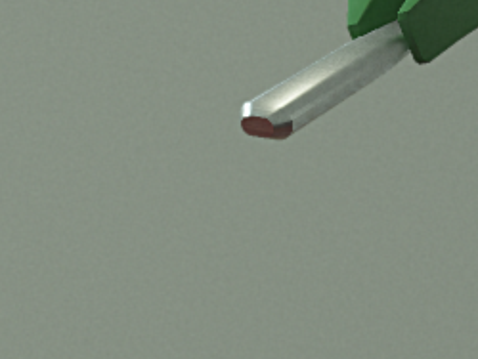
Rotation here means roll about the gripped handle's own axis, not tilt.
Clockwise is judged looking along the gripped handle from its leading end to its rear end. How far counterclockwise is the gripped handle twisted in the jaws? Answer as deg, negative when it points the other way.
-20
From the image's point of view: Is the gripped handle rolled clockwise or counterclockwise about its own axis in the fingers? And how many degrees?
20° clockwise
